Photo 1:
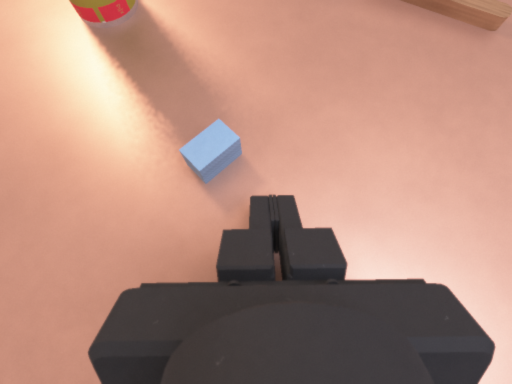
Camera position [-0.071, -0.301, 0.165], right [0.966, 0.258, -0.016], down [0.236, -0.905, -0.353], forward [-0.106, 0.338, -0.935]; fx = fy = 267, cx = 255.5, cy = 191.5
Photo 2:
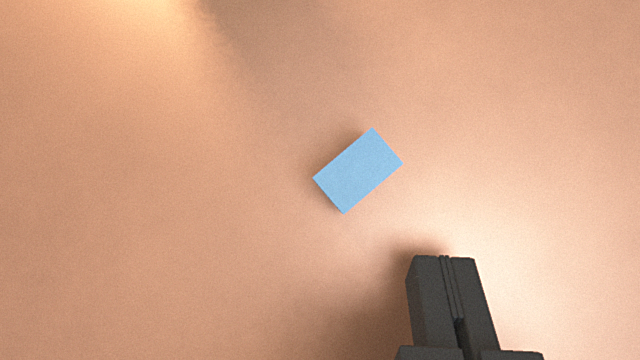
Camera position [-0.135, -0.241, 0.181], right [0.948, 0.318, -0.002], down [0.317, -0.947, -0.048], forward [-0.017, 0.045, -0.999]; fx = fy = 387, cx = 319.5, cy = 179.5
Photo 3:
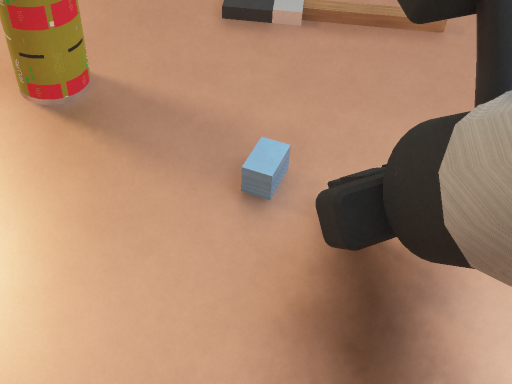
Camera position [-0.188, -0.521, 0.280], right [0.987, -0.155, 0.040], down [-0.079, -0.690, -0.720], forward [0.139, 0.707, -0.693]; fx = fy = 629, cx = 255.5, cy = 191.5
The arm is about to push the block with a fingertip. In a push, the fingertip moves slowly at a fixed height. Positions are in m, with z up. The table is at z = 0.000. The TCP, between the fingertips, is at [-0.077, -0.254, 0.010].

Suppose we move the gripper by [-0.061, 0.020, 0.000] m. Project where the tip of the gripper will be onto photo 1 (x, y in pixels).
[188, 158]

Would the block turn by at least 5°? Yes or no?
Yes
